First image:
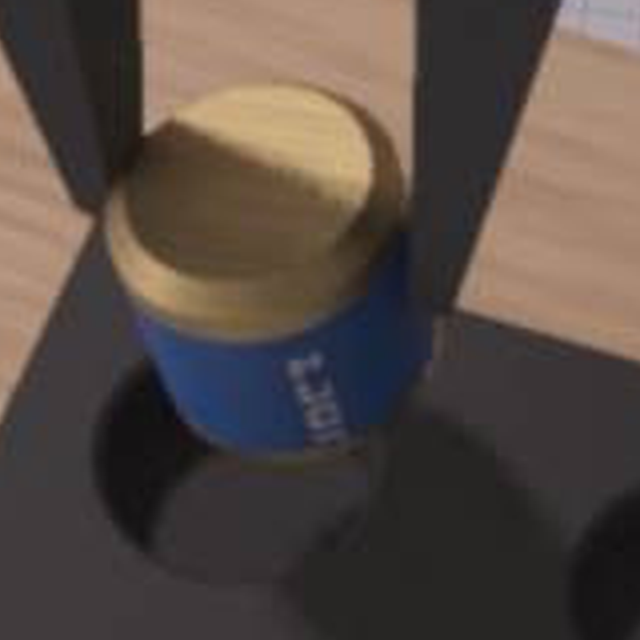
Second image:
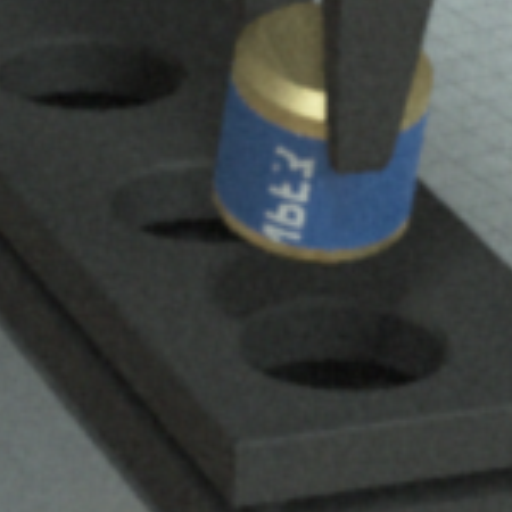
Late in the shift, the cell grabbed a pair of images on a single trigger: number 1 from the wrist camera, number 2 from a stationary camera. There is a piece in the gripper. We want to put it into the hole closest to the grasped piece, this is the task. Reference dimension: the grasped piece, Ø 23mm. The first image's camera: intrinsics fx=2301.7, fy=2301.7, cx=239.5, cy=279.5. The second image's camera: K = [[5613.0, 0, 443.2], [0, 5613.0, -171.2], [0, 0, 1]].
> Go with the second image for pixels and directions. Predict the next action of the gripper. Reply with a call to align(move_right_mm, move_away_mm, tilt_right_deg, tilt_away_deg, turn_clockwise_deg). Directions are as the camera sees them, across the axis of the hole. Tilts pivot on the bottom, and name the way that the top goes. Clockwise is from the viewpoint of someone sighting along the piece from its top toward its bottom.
align(4.6, -3.5, -6, 12, 0)
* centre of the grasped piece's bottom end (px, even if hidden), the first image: [306, 357]
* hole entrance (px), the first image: [236, 453]
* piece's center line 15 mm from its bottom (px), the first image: [269, 248]
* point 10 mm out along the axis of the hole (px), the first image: [237, 396]
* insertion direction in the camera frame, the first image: [-0.01, 0.55, 0.84]
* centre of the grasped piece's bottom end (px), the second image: [308, 214]
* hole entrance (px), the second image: [342, 343]
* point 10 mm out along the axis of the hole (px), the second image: [345, 265]
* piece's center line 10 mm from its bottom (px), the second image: [320, 144]
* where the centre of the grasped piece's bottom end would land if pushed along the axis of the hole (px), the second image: [303, 329]
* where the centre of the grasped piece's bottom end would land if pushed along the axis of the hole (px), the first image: [301, 444]
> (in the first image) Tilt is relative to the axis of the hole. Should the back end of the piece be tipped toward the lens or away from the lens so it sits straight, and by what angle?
Toward the lens, 3.4°
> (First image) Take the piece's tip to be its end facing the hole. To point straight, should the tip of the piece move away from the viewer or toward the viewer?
away
